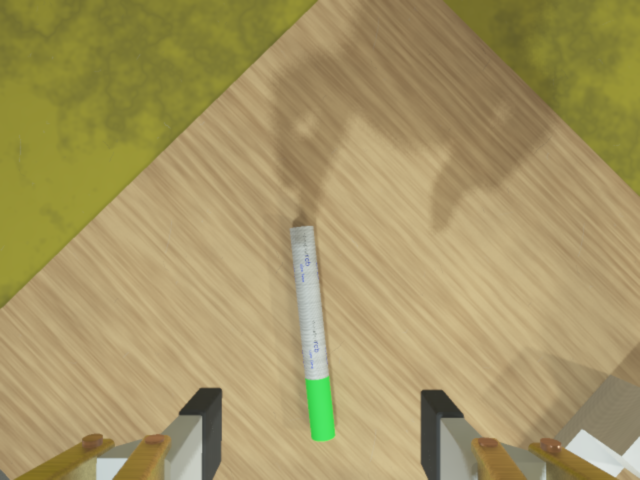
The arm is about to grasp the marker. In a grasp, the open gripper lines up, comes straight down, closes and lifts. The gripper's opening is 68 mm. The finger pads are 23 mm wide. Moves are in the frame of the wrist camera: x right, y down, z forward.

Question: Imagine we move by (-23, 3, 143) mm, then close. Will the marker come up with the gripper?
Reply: Yes
